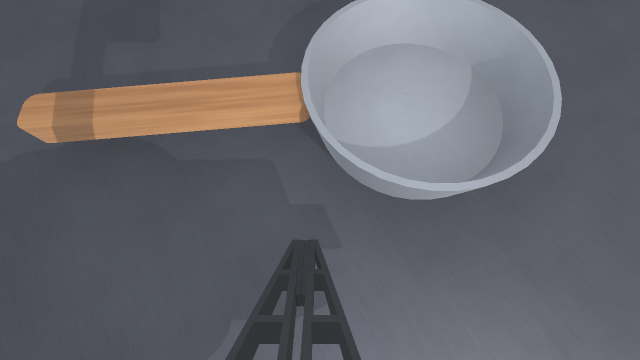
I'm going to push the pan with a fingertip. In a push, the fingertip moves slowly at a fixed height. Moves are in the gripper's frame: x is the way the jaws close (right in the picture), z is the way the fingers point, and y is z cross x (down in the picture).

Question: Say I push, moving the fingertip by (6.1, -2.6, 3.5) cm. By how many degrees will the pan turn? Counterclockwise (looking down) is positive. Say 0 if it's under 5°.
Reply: 23

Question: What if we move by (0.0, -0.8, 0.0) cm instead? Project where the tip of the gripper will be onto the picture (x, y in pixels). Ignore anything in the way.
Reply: (304, 231)

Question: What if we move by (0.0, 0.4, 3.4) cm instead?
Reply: (309, 207)

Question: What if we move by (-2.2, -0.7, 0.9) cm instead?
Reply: (257, 220)

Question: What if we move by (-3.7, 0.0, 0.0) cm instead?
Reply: (220, 246)
